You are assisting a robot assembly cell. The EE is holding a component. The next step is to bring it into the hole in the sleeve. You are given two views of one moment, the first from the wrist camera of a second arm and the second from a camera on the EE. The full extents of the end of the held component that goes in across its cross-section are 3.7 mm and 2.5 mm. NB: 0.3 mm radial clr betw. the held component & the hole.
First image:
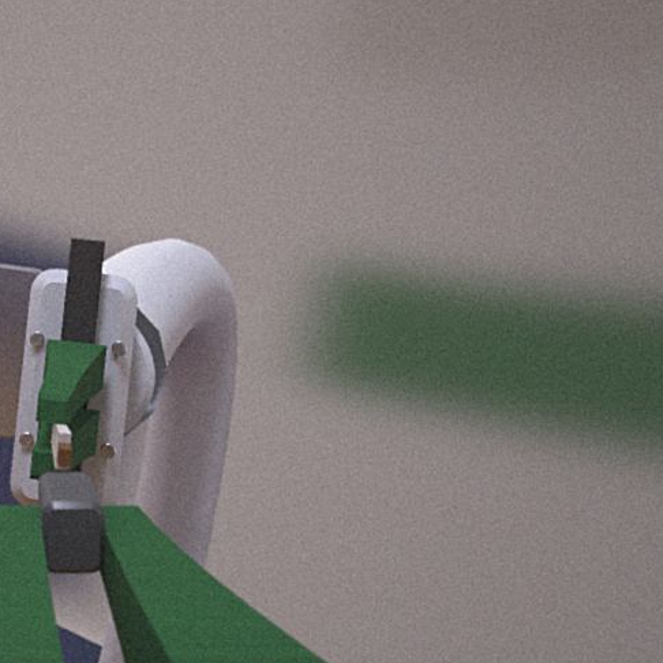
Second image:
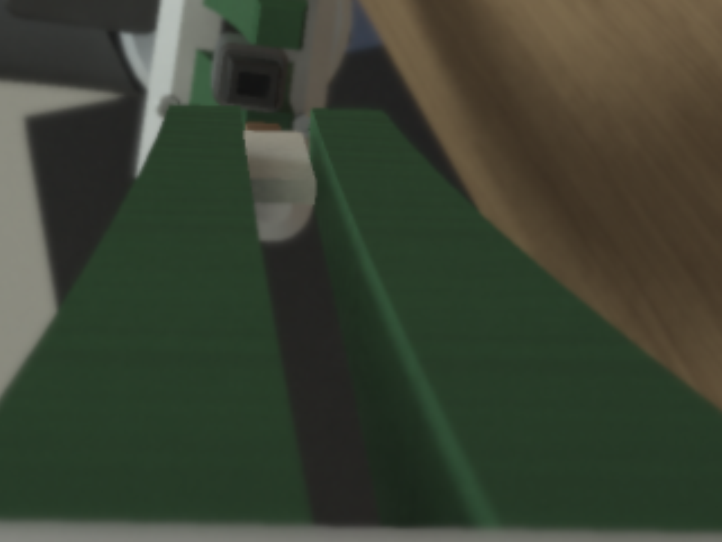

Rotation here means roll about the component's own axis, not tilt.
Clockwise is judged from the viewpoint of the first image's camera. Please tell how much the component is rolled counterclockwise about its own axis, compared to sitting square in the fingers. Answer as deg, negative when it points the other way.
0
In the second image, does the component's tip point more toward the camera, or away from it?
Away
